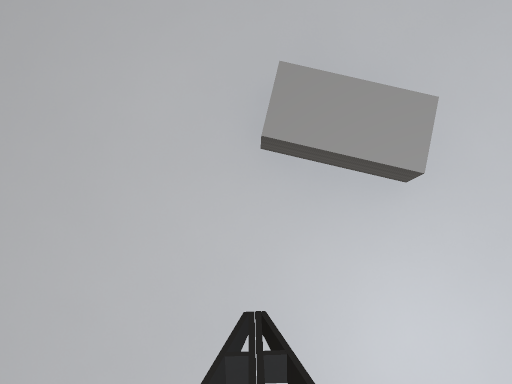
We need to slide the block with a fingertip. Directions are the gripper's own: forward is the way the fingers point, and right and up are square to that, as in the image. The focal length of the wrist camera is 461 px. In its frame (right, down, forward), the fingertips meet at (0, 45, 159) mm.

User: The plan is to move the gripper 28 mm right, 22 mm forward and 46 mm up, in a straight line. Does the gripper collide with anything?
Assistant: No

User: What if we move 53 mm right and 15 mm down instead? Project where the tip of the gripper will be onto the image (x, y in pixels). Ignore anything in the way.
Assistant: (404, 352)

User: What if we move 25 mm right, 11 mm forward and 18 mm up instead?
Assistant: (322, 257)

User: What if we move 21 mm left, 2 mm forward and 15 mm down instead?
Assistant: (198, 354)
